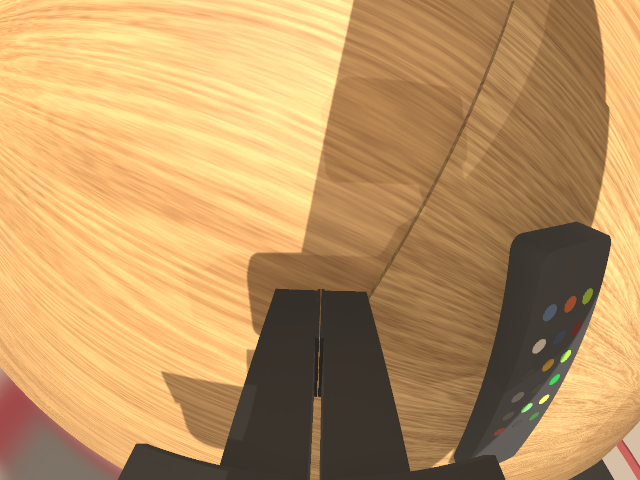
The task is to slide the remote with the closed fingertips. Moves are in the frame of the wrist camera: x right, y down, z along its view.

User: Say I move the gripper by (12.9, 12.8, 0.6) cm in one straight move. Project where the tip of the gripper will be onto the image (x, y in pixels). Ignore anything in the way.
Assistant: (521, 478)

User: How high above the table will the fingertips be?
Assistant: 4.0 cm

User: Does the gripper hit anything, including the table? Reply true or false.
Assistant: false

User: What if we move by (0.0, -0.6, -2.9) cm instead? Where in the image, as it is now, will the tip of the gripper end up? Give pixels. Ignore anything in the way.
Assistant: (318, 331)

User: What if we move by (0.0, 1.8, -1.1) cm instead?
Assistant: (320, 388)
